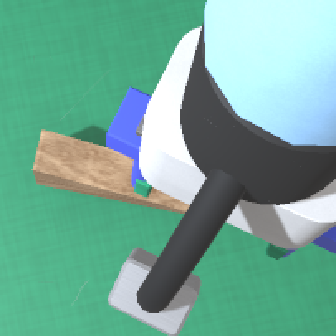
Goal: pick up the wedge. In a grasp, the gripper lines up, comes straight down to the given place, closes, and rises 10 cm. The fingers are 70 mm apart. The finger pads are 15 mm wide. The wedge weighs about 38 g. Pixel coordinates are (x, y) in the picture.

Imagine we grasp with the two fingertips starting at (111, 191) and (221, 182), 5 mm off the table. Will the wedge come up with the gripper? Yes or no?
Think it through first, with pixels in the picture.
Way in: a finger hits the wedge at (92, 180).
Answer: No
